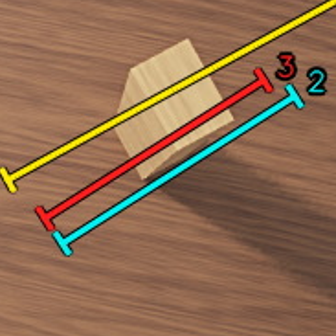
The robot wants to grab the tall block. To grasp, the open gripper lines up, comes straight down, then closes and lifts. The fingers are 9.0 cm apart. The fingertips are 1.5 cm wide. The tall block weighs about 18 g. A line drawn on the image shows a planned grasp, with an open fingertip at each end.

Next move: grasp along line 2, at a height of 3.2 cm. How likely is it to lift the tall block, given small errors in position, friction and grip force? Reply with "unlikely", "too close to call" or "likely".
likely
